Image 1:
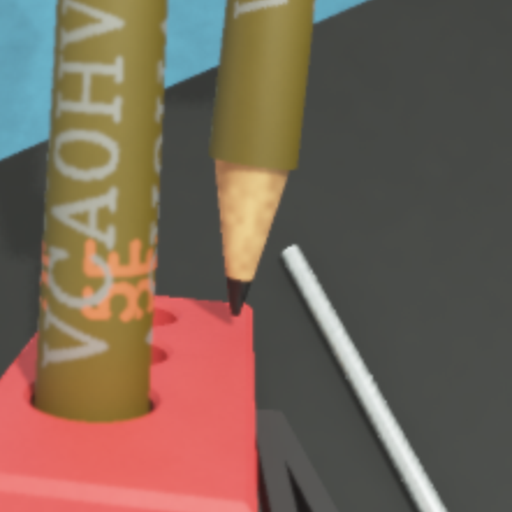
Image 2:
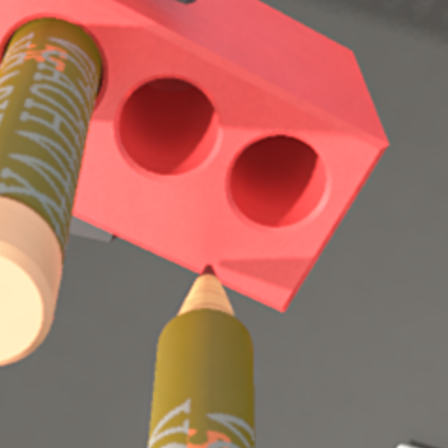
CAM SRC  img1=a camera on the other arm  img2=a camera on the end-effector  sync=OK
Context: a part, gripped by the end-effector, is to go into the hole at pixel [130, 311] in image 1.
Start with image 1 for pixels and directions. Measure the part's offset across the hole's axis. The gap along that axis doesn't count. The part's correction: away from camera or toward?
Away from the camera.
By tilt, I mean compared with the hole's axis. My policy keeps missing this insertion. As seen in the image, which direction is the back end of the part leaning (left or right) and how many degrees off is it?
Right, 4 degrees
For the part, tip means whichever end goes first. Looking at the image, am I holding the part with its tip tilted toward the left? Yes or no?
Yes
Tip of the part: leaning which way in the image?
Left
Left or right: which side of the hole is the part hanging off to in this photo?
right
